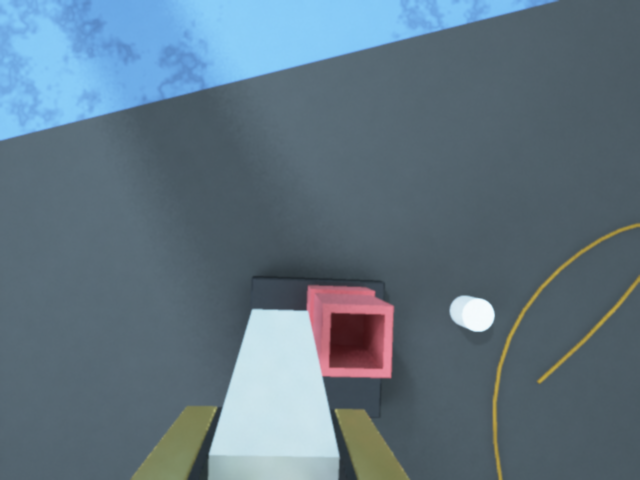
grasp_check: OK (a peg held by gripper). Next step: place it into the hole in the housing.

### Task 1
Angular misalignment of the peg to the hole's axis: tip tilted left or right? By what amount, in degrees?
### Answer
0 degrees
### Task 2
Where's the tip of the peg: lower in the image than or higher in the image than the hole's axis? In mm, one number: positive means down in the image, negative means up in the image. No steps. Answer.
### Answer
-2
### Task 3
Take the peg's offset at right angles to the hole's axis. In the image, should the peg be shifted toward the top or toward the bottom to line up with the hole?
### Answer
Toward the bottom
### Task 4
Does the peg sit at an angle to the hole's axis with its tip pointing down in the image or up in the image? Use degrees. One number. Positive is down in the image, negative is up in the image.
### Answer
-6
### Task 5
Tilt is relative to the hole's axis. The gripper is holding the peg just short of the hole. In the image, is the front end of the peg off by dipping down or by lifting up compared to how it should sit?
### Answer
up
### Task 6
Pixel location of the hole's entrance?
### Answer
(357, 340)
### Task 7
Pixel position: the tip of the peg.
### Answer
(279, 337)
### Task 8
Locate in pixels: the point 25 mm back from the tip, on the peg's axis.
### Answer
(278, 358)
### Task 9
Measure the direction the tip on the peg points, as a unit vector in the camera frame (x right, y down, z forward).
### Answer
[-0.05, -0.08, 1.00]
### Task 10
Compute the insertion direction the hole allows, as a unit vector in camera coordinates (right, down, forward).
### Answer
[-0.05, 0.03, 1.00]
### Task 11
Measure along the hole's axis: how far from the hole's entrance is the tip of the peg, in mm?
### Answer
Unclear when looking along the axis: roughly 0 to 16 mm. A side view would help.
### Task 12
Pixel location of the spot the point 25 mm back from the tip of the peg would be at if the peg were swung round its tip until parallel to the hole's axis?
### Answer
(278, 351)
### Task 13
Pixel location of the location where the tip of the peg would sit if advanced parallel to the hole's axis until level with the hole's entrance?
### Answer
(279, 335)
